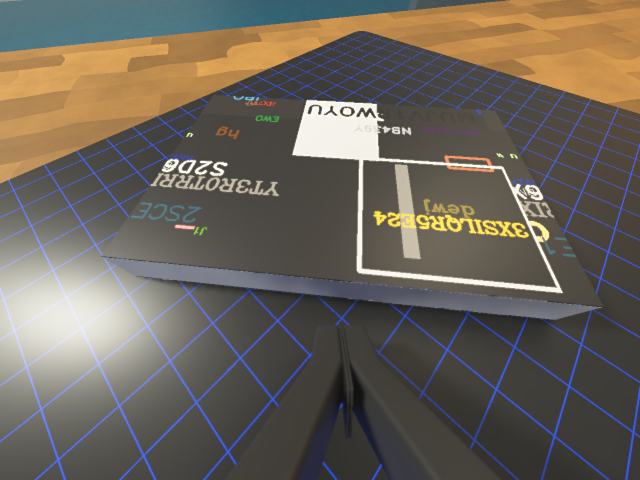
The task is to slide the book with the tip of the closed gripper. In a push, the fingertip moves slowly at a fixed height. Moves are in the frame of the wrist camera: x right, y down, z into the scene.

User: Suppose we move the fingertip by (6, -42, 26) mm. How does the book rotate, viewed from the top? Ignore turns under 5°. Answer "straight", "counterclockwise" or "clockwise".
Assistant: straight

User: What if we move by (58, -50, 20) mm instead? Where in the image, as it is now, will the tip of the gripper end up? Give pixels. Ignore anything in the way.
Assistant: (458, 218)
